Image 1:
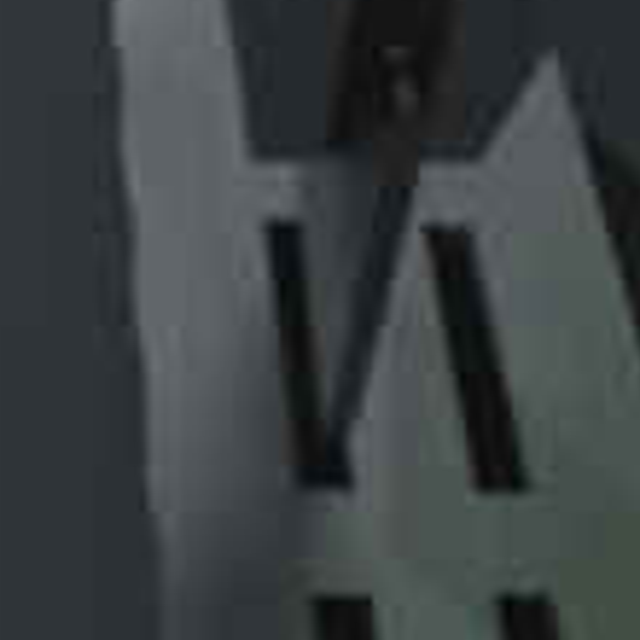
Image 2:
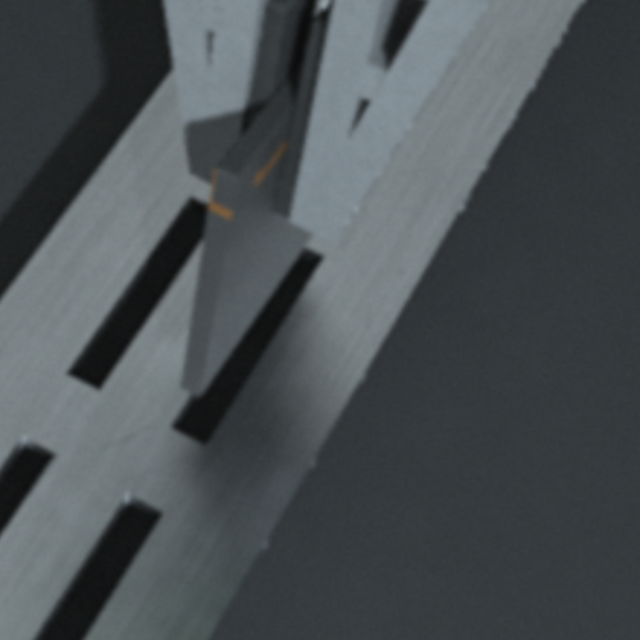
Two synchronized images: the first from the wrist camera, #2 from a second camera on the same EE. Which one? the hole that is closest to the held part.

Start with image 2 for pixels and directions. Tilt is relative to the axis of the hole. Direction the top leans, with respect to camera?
Away from the camera.

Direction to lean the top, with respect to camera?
Toward the camera.

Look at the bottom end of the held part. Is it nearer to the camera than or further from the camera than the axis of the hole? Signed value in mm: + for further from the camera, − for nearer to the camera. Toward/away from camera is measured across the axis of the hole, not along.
0

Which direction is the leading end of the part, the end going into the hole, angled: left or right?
left

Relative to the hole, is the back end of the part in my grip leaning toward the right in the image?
Yes
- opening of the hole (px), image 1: (307, 347)
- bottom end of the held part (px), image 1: (322, 284)
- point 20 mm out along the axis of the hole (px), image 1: (355, 144)
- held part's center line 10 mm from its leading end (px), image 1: (341, 195)
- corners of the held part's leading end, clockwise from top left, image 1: (292, 152), (321, 152), (354, 430), (323, 431)
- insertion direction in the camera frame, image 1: [-0.05, 0.70, 0.72]
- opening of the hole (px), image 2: (249, 339)
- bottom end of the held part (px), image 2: (249, 309)
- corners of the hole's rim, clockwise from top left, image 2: (290, 240), (325, 256), (205, 446), (169, 427)
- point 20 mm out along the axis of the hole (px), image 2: (255, 229)
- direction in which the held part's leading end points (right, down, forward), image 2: [0.00, 0.61, 0.79]
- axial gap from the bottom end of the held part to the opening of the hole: 6 mm
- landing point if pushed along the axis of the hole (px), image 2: (247, 340)
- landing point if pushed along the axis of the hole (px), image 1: (308, 344)
